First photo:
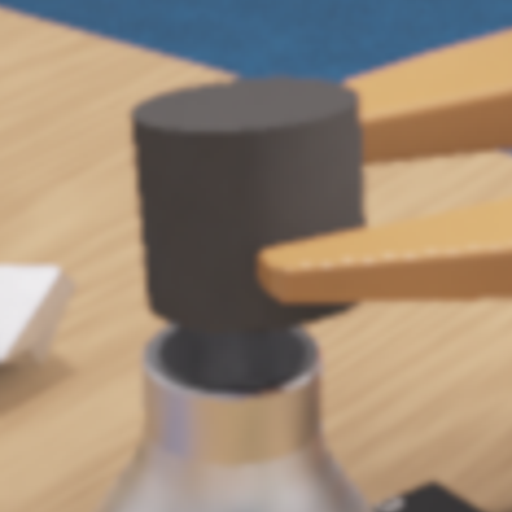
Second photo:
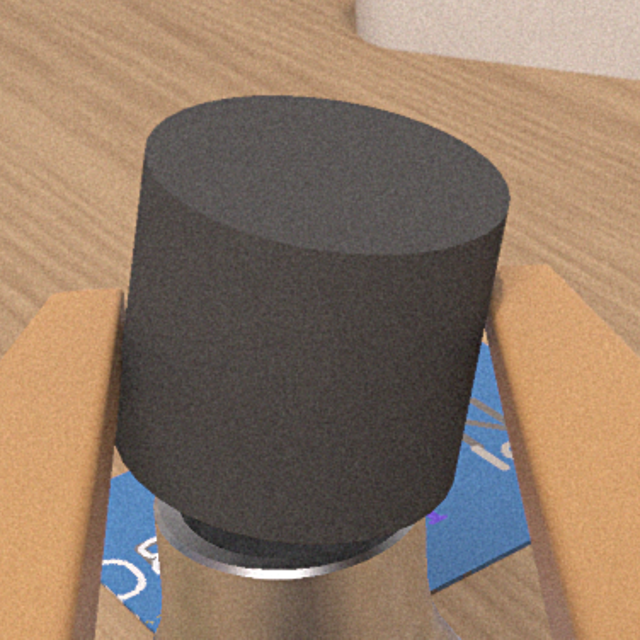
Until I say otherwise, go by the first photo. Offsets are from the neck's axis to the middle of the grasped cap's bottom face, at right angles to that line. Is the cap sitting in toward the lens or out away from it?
out
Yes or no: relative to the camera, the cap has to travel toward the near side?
Yes
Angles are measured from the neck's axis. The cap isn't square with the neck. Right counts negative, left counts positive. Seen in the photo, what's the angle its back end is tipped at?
4°
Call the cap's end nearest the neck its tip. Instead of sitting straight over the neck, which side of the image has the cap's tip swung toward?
Right
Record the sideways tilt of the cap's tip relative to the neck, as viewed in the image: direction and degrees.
Right, 4°
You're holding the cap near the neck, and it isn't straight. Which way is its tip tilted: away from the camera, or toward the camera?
toward
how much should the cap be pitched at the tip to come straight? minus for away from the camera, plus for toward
-10°
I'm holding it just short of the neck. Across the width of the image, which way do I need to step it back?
To the left.
